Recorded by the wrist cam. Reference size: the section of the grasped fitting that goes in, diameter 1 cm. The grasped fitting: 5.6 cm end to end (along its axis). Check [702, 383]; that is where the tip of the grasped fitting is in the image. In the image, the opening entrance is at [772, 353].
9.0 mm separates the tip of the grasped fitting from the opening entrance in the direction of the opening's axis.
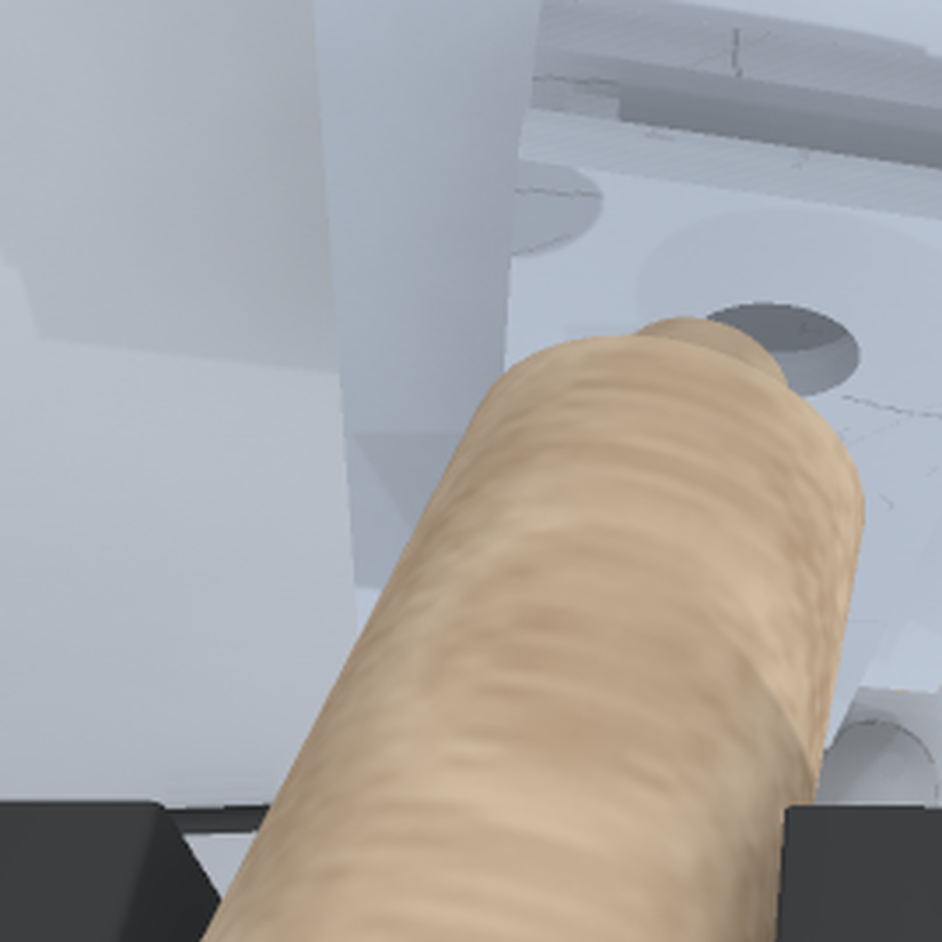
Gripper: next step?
Tilt the grasped fitting's tail end 9° to the right and 14° away from the viewer, pivoting on its tip. Shift the grasped fitting 3.9 mm to the right and 10.4 mm away from the viewer. Then slide it straight in.
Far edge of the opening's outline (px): [768, 398]
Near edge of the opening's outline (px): [777, 303]
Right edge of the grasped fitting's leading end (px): [787, 398]
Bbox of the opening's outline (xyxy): [684, 303, 860, 398]
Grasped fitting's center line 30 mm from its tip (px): [548, 839]
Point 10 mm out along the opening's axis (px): [764, 493]
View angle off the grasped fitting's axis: 45°
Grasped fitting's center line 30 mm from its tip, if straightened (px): [657, 922]
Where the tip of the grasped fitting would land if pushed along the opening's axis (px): [713, 250]
